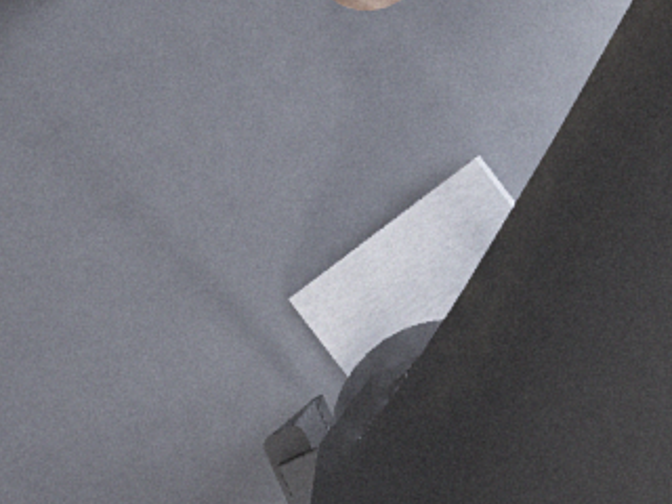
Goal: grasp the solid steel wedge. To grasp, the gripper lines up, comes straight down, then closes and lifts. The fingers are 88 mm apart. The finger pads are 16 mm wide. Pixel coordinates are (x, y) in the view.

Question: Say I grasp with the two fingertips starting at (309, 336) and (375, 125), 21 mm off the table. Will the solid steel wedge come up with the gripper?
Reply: No.
